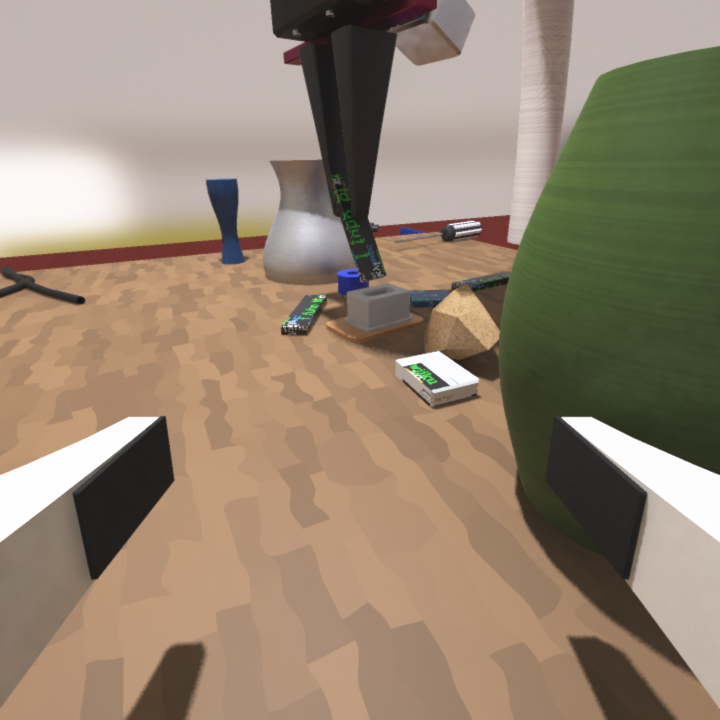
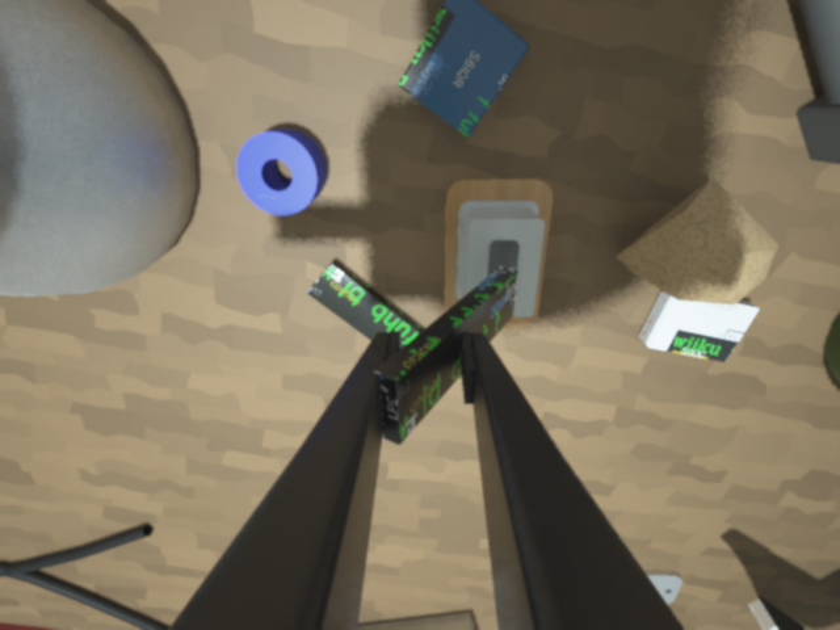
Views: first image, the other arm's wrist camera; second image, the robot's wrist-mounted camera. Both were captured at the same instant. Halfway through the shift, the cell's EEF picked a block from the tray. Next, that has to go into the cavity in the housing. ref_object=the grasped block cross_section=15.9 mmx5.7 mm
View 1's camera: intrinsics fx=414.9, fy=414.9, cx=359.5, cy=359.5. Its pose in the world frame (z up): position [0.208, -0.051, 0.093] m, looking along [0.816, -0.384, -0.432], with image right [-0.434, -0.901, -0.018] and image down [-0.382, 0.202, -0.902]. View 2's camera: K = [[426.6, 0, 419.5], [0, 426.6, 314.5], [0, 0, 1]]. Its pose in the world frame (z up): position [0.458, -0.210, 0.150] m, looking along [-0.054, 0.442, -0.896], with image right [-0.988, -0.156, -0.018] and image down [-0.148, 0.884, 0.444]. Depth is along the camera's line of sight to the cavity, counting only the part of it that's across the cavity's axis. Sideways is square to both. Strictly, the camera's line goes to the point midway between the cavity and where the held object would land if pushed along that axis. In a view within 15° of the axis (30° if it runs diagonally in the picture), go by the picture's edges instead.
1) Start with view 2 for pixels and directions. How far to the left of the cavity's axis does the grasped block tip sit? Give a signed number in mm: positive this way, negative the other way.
1.4
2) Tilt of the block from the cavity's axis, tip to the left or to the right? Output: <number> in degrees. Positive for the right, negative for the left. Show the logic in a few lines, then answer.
Tip at (506, 291)
50 mm back along its center line: (424, 373)
If it were straight, that would be at (547, 390)
The difference has a component of 108.2 px to the left
At about 4.79 px/mm, that's 108.2 / 4.79 = 22.6 mm
Its rear end leans asin(22.6 / 50) = 27° that way, so its tip points to the right
=> 27
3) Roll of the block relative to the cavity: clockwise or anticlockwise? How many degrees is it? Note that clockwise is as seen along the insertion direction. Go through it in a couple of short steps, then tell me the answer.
Across its tip, its midline runs from (498, 289) to (515, 293)
Matched to the cavity, that would run from (498, 289) to (515, 293)
So it's rolled about 0°
=> 0°
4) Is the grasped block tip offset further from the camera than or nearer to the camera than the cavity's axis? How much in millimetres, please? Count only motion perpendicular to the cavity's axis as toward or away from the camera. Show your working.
View 2: tip at (506, 291), cavity at (503, 270)
View 1: tip at (374, 278), cavity at (378, 291)
Let g be the gap along the axis, d the offset away from view 2's camera, and s the offset to the right in view 2
s ≈ -1.4 mm
In view 2 it looks 6.2 mm out along the axis: 0.39 g + 0.92 d + 0.01 s = 6.2
In view 1 it looks 7.4 mm out along the axis: 0.96 g - 0.25 d - 0.13 s = 7.4
Solving: g = 8.4 mm, d = 3.2 mm
=> Further, 3.2 mm
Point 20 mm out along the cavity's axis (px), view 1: (378, 258)
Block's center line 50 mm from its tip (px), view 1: (348, 199)
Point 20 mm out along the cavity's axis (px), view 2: (514, 296)
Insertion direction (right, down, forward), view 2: [0.02, -0.44, 0.90]
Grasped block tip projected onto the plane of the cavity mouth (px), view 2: (502, 281)
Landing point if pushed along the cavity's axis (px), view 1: (374, 292)
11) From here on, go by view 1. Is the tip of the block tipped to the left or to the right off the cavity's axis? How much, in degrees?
Right, 18°
